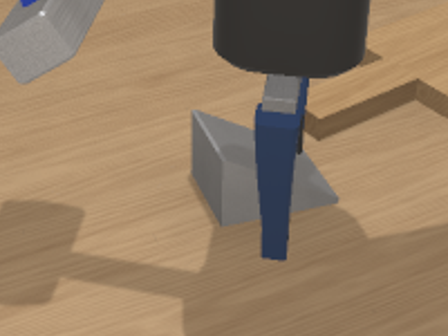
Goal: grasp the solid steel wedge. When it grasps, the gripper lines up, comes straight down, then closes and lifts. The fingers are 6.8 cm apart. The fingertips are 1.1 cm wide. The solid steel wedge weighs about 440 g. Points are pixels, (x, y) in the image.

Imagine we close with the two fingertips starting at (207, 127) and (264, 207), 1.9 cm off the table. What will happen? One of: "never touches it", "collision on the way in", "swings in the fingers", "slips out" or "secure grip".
secure grip
